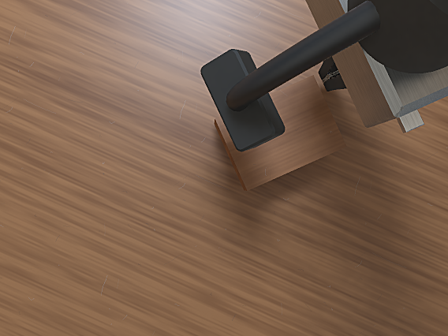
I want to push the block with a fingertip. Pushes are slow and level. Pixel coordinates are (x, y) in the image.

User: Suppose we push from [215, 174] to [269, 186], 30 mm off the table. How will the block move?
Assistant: It slides, and turns counterclockwise by about 25° (seen from above).
